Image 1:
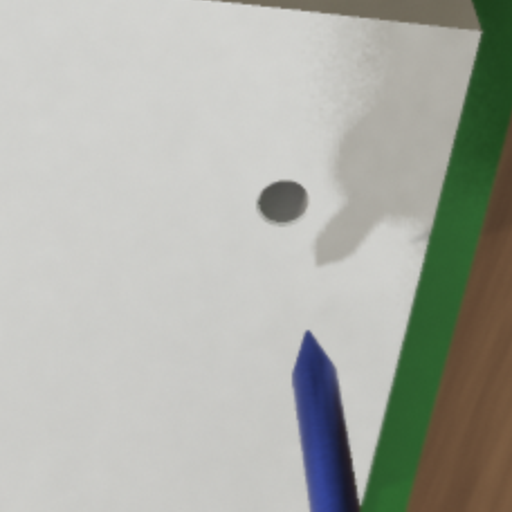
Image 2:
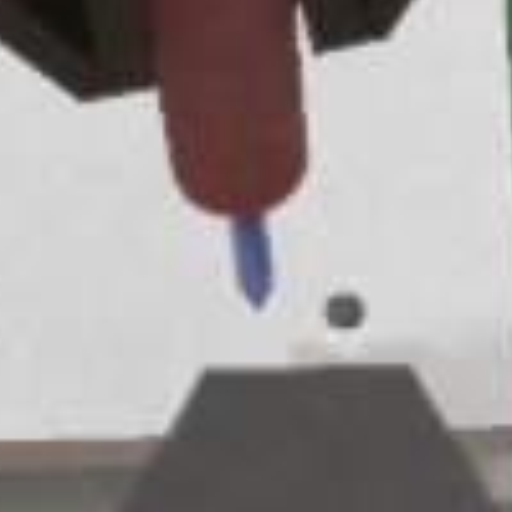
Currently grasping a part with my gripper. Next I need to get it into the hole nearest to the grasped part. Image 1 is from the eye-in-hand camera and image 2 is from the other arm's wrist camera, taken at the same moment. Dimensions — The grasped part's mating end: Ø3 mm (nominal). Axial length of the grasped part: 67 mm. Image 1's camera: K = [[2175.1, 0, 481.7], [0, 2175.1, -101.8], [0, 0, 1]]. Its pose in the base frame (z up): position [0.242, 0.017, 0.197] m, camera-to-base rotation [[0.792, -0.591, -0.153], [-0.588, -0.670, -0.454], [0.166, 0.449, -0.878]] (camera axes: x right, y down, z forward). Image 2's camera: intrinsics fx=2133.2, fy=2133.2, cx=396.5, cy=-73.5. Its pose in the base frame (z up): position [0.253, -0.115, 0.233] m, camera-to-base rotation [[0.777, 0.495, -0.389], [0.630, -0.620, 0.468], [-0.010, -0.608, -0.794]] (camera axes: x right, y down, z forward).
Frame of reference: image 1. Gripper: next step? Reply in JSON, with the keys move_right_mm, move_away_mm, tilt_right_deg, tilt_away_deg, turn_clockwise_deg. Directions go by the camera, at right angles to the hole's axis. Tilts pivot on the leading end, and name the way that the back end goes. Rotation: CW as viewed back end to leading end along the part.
{"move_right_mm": -0.3, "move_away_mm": -7.1, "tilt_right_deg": 0, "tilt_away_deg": 0, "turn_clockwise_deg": 0}
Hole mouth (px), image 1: [284, 203]
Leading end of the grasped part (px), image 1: [307, 332]
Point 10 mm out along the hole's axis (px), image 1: [297, 293]
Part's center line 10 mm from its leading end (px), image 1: [323, 432]
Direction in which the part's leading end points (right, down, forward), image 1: [-0.17, -0.45, 0.88]
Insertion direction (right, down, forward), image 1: [-0.17, -0.45, 0.88]
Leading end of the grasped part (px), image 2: [259, 309]
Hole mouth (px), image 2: [344, 310]
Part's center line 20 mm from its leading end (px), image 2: [242, 180]
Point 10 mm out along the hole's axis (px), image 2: [341, 251]
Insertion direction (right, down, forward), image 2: [0.01, 0.61, 0.79]
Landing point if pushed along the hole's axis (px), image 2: [263, 339]
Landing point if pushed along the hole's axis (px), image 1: [300, 286]
